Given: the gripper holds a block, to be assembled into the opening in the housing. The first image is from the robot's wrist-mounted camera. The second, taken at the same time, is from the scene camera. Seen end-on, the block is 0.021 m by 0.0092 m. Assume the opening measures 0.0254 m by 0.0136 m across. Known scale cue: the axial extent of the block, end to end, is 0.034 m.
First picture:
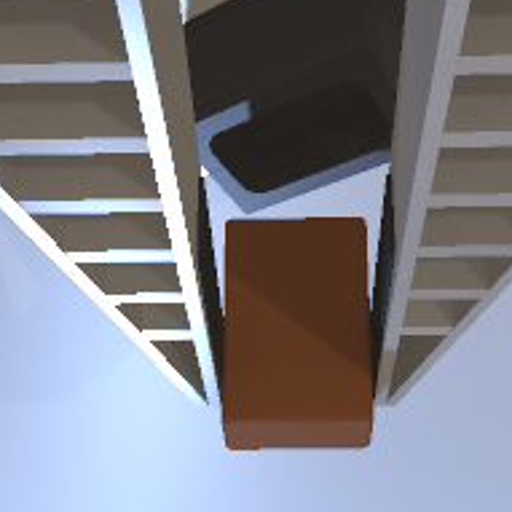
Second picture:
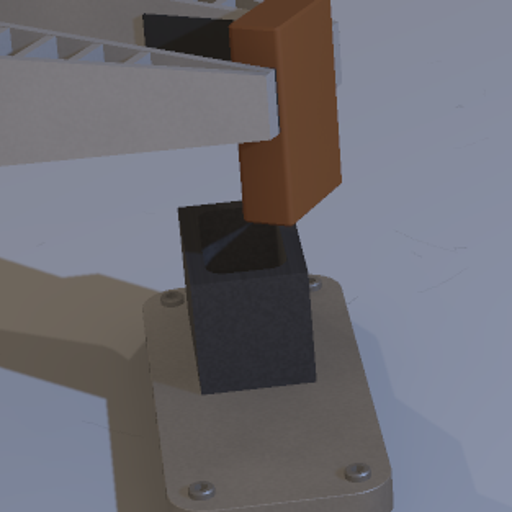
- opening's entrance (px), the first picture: (299, 141)
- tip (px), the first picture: (295, 236)
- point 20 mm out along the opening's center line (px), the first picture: (292, 260)
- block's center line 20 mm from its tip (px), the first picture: (296, 351)
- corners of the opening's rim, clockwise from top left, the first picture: (200, 140), (357, 72), (400, 141), (251, 198)
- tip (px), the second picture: (293, 202)
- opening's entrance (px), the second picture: (241, 238)
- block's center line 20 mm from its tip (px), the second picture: (285, 88)
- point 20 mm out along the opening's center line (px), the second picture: (231, 129)
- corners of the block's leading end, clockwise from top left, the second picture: (245, 222), (295, 180), (340, 184), (291, 226)
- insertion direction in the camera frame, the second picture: [0.06, 0.88, 0.47]
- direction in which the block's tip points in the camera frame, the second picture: [0.06, 0.91, 0.42]
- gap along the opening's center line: 0.0081 m
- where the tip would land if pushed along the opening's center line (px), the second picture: (297, 246)
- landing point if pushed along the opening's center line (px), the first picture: (298, 192)
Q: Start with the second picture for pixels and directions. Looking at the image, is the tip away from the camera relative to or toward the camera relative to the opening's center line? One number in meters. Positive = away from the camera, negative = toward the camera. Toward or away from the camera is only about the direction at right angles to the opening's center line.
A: -0.0049
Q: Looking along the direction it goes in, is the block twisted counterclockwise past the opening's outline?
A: No.
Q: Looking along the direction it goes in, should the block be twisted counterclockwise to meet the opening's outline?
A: Yes.
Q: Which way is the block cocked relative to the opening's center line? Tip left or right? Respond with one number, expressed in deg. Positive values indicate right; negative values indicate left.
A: -1
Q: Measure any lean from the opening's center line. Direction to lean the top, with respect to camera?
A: Toward the camera.
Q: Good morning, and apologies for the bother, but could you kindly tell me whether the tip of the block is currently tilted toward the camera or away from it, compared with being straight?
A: Toward
